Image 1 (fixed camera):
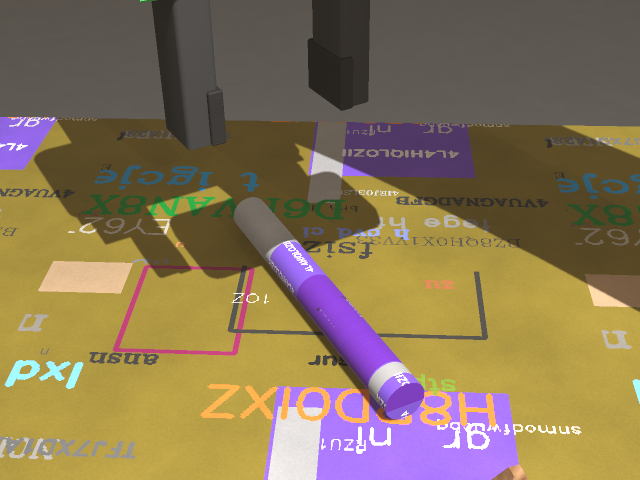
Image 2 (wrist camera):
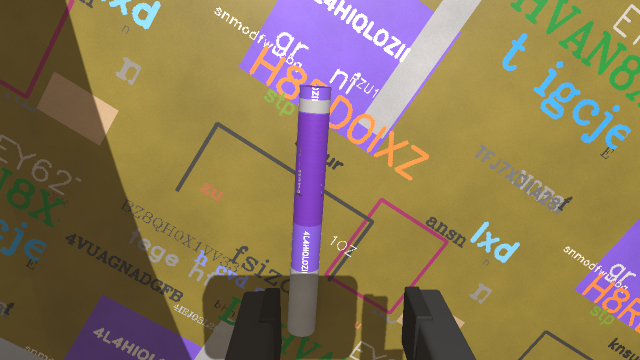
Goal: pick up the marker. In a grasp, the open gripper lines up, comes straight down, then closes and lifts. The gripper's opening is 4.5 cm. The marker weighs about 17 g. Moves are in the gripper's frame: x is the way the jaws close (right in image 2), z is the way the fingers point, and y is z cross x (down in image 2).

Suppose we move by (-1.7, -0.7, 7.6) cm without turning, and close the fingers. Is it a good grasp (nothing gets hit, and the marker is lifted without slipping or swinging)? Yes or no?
No
